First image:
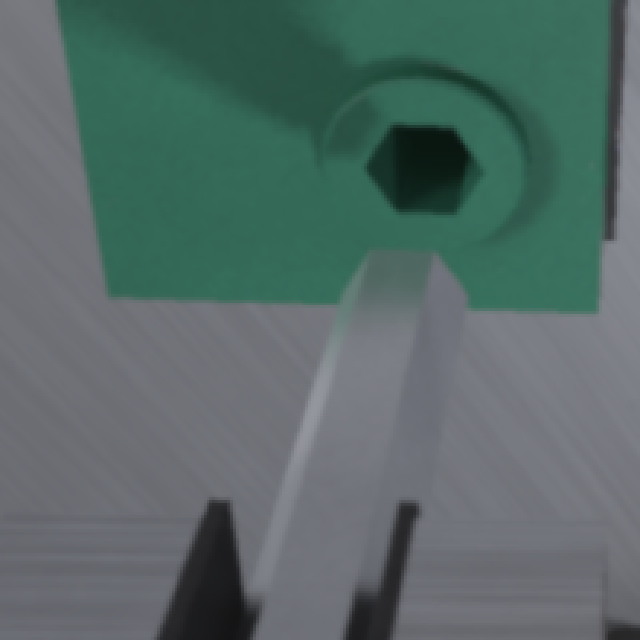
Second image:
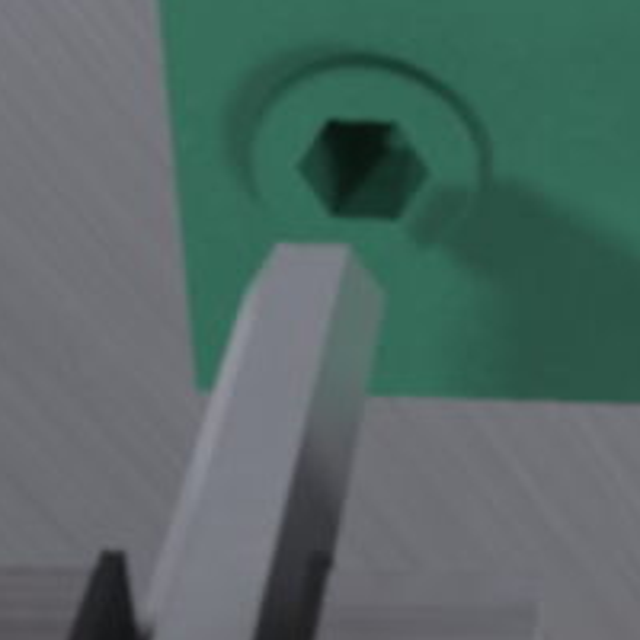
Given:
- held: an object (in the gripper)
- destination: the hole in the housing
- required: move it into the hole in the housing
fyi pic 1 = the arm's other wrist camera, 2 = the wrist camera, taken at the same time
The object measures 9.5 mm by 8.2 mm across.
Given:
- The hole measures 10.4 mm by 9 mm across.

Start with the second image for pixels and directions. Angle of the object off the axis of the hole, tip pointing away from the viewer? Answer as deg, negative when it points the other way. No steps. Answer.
0

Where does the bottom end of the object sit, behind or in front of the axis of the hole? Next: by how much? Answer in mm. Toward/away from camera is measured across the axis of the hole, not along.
0.2 mm in front

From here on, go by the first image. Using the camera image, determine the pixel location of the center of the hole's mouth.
(424, 170)

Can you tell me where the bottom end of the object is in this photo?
(407, 290)

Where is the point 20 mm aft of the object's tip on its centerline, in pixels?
(361, 471)

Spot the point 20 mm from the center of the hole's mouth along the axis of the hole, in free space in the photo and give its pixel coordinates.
(387, 309)

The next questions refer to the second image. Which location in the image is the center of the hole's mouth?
(363, 170)

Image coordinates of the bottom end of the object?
(317, 289)

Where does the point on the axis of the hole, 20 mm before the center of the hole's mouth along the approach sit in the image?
(326, 321)

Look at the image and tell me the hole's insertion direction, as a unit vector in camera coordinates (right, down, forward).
[-0.04, -0.51, 0.86]

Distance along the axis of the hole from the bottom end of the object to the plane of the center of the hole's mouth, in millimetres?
16.9 mm

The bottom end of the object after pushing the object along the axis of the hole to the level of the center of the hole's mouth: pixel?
(350, 164)

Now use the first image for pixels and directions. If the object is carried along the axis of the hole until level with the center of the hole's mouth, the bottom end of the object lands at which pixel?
(436, 175)
